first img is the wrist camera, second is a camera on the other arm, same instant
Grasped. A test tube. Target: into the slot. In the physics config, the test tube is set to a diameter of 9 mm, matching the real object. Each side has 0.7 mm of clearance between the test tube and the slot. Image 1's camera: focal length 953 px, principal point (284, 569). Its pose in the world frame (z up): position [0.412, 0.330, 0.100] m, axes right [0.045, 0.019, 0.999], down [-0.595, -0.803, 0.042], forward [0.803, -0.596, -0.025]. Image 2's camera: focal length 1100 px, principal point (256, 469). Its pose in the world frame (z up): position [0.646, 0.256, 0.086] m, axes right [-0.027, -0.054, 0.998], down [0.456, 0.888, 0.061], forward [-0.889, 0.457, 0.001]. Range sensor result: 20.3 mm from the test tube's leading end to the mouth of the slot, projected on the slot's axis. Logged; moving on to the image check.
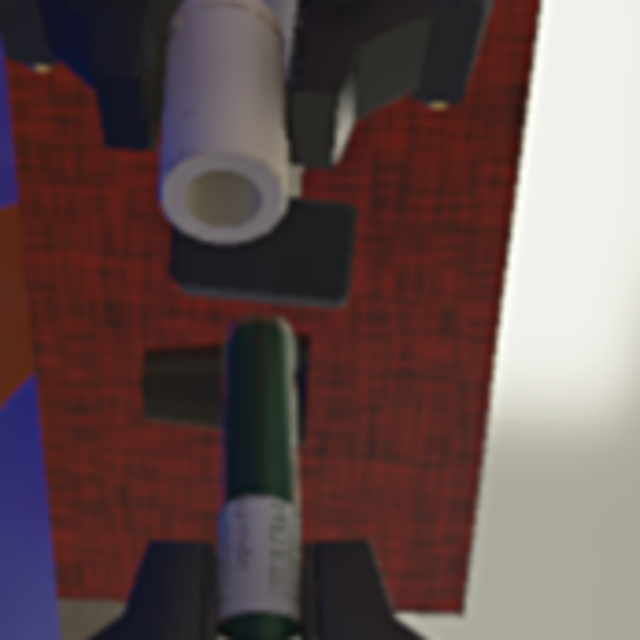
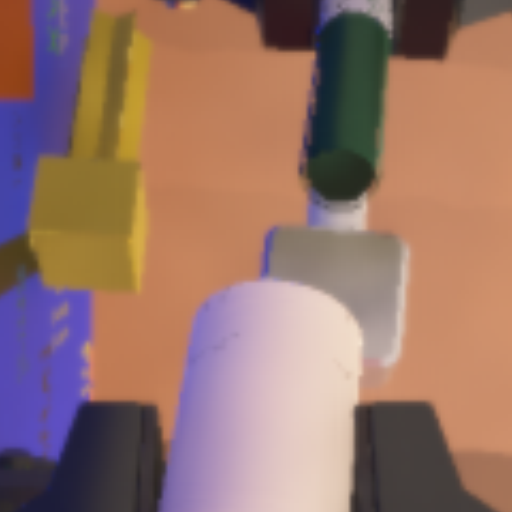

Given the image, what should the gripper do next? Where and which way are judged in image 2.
Tilt the test tube's tail end 7° toward the viewer, pivoting on its tip. Shift the test tube 4.6 mm to the left and 2.0 mm away from the viewer. Then guide it straight in.

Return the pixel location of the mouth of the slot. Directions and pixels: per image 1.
(223, 200)

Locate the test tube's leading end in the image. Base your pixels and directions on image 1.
(258, 335)

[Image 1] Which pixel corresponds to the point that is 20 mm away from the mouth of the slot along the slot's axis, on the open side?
(220, 324)

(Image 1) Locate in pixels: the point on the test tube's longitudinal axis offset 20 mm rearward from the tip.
(258, 465)

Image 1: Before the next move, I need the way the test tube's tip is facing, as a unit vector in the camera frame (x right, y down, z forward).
[-0.02, -0.87, 0.49]

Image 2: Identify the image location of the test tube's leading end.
(339, 181)

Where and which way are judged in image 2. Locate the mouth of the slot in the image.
(277, 335)

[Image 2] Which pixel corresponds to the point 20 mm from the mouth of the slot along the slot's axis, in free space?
(294, 192)

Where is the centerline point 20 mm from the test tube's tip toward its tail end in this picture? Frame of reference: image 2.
(349, 79)

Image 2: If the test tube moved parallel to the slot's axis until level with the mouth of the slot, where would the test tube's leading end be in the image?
(325, 327)

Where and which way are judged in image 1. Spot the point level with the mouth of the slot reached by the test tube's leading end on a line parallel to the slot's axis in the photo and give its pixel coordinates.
(258, 210)
